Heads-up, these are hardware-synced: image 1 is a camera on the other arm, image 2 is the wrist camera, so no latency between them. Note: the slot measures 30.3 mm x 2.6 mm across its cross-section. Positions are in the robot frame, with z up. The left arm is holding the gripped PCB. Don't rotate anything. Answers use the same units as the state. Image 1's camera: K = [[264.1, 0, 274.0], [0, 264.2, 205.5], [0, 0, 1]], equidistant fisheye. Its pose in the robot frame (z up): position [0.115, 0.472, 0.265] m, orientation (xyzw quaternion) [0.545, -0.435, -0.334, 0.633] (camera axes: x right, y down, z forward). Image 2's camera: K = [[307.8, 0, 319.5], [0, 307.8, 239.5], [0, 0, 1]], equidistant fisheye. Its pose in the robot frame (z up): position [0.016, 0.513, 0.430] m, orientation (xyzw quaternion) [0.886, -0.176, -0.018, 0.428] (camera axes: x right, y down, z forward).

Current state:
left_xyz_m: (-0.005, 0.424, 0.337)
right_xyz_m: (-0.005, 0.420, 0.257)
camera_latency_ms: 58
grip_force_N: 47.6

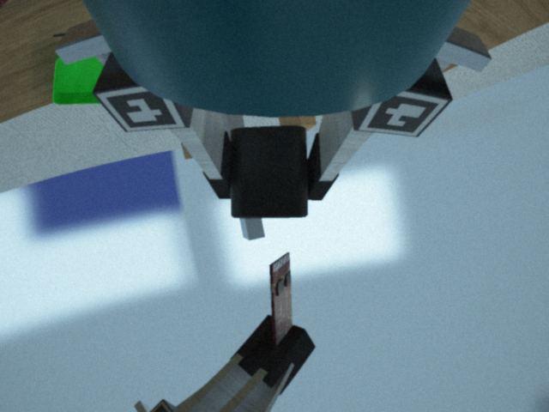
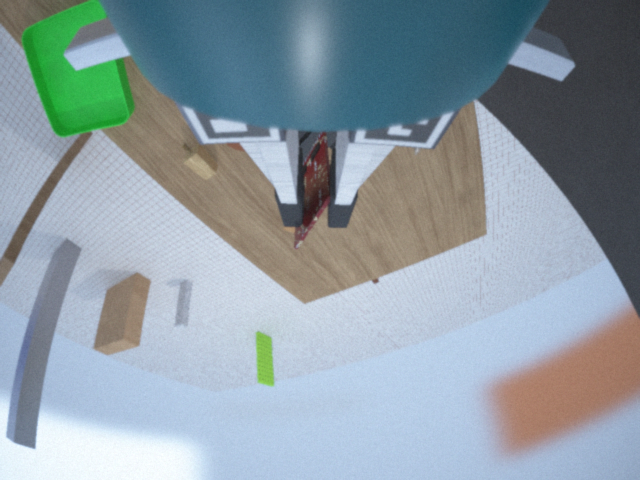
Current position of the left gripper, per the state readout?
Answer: (-0.005, 0.424, 0.337)
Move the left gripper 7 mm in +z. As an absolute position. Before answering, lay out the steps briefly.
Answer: Now at (-0.005, 0.424, 0.337)
Move by (0.000, 0.000, 0.007)
x: -0.005 + 0.000 = -0.005
y: 0.424 + 0.000 = 0.424
z: 0.337 + 0.007 = 0.344
Final answer: (-0.005, 0.424, 0.344)
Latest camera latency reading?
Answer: 58 ms
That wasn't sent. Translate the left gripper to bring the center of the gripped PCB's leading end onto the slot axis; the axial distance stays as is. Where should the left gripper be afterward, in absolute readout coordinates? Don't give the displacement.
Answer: (-0.002, 0.428, 0.337)
